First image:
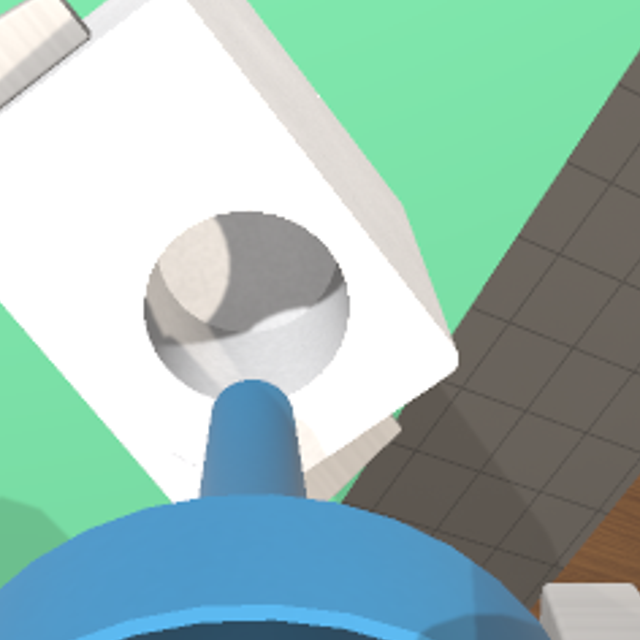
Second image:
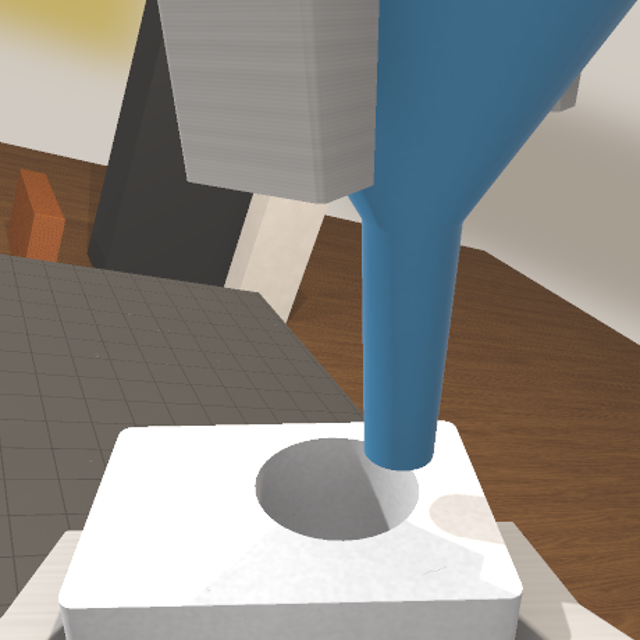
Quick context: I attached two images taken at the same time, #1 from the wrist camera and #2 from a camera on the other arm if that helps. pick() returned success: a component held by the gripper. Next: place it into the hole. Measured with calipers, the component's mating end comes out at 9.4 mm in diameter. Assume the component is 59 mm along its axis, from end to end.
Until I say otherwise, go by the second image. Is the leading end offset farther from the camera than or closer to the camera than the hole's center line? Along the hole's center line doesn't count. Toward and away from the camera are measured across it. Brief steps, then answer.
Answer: The second image: leading end at (398, 450), hole at (336, 483)
The first image: leading end at (252, 417), hole at (246, 309)
Let g be the gap along the axis, d the offset away from the second image's camera, and s the offset to the right in the second image
s ≈ 6.8 mm
In the second image it looks 3.8 mm out along the axis: 0.79 g + 0.61 d - 0.03 s = 3.8
In the first image it looks 0.6 mm across the axis (right is positive): 0.87 d + 0.5 s = 0.6
Solving: g = 7.6 mm, d = -3.2 mm
Answer: closer
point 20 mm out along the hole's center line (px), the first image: (245, 400)
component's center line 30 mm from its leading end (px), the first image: (253, 608)
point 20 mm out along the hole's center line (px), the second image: (338, 331)
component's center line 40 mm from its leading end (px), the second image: (421, 58)
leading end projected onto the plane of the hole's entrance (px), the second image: (395, 505)
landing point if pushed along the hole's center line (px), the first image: (252, 383)
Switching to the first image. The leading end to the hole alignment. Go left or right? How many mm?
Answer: left, 0.6 mm
